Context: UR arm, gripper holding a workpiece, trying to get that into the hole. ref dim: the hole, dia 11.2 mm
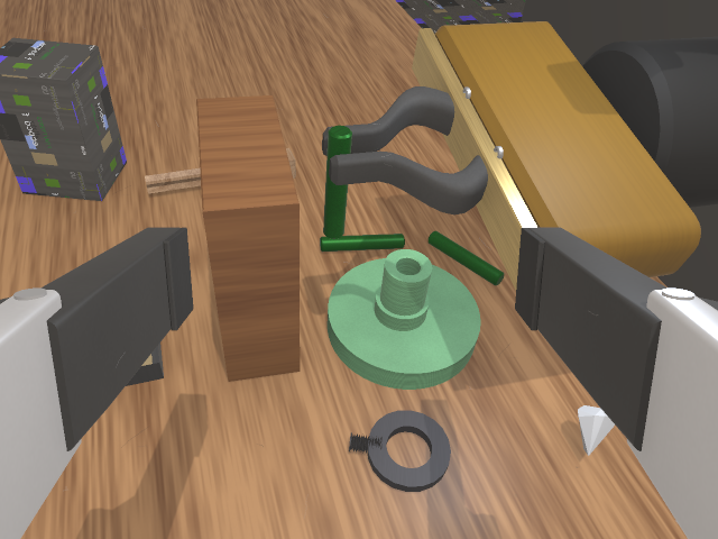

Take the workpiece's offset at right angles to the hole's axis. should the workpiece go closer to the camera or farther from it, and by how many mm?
farther from the camera, 10.2 mm
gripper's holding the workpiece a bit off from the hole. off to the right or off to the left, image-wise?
to the left
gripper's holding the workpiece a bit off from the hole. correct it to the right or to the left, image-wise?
to the right
